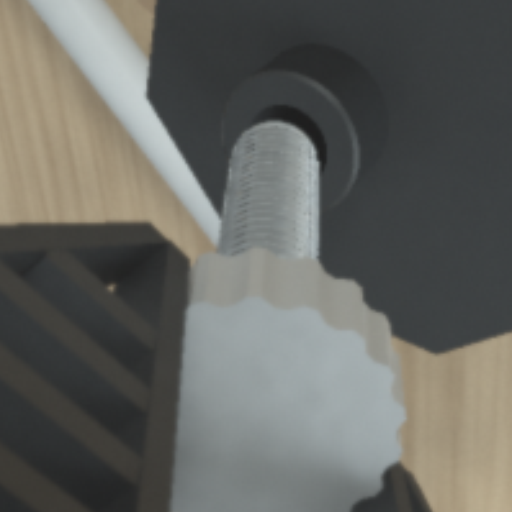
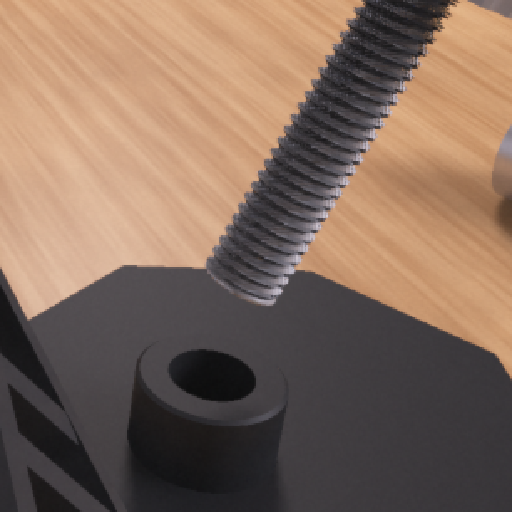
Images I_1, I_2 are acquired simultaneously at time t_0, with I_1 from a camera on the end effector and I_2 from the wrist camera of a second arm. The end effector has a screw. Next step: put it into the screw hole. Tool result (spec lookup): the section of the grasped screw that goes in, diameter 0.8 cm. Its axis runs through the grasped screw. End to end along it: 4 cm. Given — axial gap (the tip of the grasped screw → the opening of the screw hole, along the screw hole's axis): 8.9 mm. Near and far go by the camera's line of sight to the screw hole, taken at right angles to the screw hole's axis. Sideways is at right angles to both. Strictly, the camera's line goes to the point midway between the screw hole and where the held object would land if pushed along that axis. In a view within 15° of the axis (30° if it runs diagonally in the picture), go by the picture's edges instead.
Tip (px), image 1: (274, 161)
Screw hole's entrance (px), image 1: (287, 147)
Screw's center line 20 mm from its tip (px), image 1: (265, 268)
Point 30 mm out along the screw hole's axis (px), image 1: (132, 287)
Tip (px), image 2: (239, 283)
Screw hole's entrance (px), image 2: (212, 374)
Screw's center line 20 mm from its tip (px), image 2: (342, 110)
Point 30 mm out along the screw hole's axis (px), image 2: (254, 104)
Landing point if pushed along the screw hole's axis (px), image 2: (227, 356)
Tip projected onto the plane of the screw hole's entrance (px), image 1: (312, 126)

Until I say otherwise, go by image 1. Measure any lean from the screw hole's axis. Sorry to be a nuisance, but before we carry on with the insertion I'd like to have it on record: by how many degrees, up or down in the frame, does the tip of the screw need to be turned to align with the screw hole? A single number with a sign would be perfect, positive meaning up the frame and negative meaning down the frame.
-16°

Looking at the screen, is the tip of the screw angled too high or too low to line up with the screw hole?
Too high

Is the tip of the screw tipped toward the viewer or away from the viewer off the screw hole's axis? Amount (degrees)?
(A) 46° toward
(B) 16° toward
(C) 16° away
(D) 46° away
C

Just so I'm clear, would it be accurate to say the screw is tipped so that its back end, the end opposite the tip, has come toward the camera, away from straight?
Yes

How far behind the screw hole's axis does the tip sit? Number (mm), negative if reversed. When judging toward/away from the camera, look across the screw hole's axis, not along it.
-3.8
